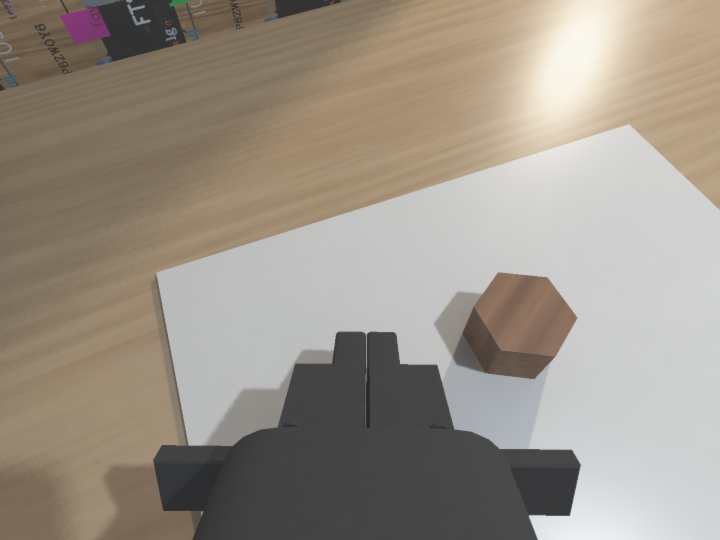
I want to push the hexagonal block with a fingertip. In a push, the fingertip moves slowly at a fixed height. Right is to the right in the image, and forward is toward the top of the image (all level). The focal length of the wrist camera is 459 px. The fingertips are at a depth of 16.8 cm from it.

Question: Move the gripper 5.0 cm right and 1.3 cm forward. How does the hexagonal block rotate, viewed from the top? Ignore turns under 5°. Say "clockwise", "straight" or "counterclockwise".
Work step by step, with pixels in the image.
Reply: The push goes from (366, 357) to (497, 324).
In the image, it goes mostly right.
The center of mass is at (516, 325). Projected to the push's height, it's at (520, 318).
The push's line passes through the center of mass.
Pushing right, through the center of mass, slides it with almost no turn.
Answer: straight

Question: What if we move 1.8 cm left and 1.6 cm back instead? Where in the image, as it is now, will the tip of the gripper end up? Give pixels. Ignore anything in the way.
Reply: (313, 400)

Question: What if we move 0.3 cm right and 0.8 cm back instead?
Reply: (374, 379)

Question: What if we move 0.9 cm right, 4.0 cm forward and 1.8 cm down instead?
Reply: (384, 287)

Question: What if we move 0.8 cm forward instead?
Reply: (365, 336)
